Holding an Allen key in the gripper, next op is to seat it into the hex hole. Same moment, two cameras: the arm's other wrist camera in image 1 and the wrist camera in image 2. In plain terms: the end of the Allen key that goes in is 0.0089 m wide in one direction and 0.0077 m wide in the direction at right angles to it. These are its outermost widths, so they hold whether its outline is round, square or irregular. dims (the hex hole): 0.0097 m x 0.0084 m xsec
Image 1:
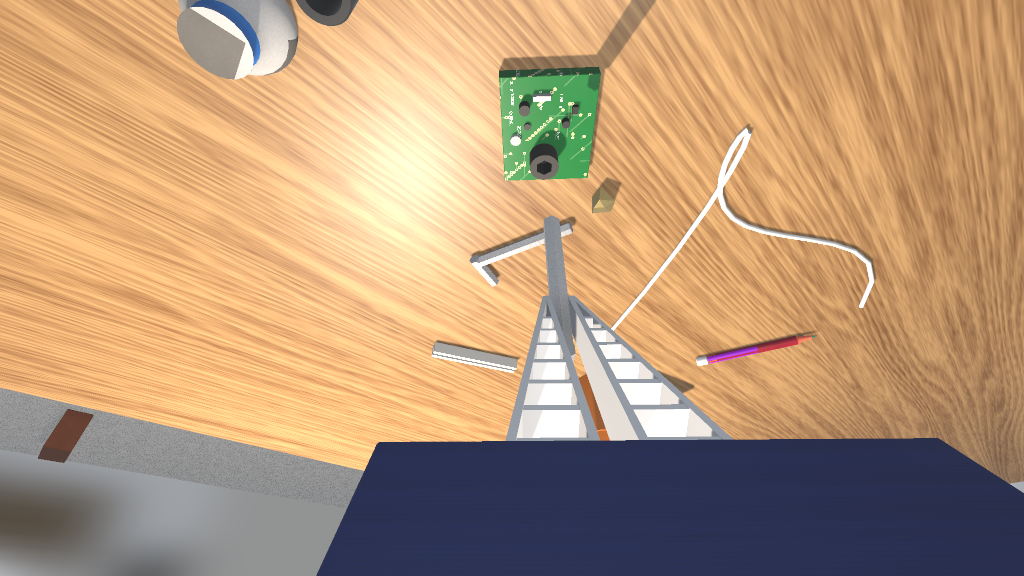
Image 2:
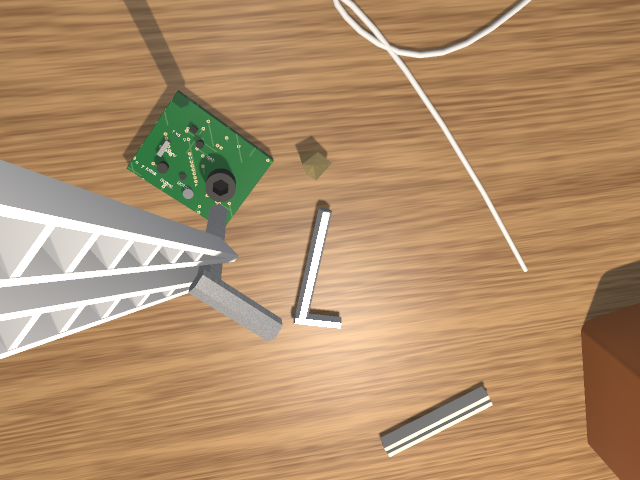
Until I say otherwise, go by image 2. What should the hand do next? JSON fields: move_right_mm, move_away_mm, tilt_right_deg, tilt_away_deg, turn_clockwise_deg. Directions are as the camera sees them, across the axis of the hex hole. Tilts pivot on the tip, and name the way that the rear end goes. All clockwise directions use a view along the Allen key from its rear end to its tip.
{"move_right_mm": -0.5, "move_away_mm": 0.8, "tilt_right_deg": 0, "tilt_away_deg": 0, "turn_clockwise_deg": -2}
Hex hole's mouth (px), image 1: (544, 167)
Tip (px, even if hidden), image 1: (551, 221)
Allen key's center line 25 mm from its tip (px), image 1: (554, 257)
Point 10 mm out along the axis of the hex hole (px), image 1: (545, 178)
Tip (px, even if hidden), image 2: (218, 212)
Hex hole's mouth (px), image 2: (220, 187)
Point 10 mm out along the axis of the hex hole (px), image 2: (219, 192)
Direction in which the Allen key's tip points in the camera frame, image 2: [-0.15, -0.36, 0.92]
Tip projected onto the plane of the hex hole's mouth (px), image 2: (221, 186)
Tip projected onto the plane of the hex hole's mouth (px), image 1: (545, 167)
